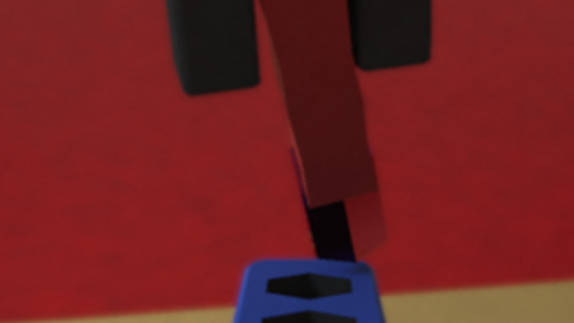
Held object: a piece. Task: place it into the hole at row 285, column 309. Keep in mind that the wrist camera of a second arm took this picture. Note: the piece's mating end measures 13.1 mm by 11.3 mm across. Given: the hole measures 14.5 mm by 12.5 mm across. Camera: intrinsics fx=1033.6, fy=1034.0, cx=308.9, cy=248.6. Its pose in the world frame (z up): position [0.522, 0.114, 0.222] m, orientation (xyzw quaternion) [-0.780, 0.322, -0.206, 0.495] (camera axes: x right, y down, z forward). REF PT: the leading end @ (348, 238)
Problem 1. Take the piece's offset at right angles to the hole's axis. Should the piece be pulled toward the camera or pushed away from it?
pulled

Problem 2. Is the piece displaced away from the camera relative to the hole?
Yes

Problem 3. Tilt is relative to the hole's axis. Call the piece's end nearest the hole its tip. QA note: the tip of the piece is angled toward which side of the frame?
Right

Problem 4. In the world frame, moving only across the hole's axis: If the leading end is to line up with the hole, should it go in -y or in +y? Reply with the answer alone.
-y

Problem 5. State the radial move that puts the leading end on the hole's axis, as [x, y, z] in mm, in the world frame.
[-11.2, -2.6, 1.9]

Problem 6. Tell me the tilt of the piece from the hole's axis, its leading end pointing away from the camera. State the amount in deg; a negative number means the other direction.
27

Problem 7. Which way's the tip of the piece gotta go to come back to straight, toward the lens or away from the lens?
Toward

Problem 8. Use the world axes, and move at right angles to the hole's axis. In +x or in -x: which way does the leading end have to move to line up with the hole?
-x

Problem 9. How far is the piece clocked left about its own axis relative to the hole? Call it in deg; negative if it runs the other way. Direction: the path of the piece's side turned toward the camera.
-8

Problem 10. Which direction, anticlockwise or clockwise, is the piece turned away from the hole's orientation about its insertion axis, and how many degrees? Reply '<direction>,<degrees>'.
anticlockwise,8

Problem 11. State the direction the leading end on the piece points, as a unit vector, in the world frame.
[0.31, 0.06, -0.95]
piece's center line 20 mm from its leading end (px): (326, 132)
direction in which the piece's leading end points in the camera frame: [0.18, 0.75, 0.64]
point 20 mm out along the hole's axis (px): (309, 150)
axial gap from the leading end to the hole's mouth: 4.8 mm
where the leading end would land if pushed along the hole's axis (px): (348, 268)
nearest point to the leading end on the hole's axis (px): (309, 254)
